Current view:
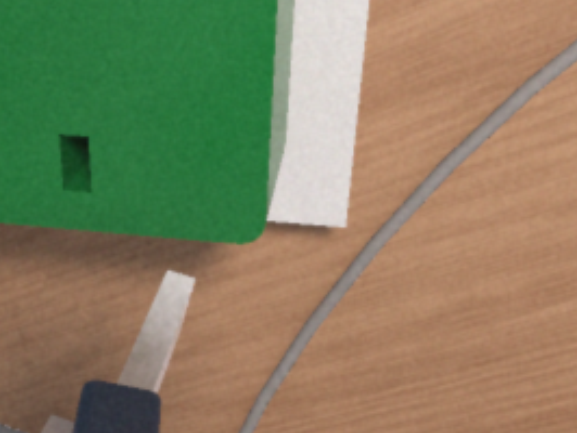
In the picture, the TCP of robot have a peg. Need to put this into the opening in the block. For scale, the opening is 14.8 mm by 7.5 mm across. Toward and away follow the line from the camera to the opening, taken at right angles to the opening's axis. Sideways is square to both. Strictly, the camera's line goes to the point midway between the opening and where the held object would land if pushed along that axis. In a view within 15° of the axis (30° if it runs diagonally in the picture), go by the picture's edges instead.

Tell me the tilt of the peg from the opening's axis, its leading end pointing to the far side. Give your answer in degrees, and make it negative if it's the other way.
1
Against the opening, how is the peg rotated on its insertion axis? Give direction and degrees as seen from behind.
Clockwise 14°
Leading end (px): (173, 301)
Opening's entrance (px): (75, 163)
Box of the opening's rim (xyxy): [58, 134, 91, 192]
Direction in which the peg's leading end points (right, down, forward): [0.18, -0.46, 0.87]
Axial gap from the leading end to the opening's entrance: 45.0 mm
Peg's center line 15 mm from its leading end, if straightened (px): (157, 343)
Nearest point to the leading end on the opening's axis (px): (6, 246)
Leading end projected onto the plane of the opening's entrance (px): (211, 207)
